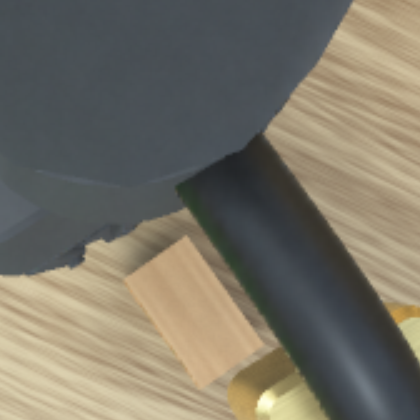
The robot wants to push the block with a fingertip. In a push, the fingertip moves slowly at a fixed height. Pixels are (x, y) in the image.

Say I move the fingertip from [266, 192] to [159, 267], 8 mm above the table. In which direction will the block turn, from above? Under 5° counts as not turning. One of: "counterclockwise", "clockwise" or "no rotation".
counterclockwise
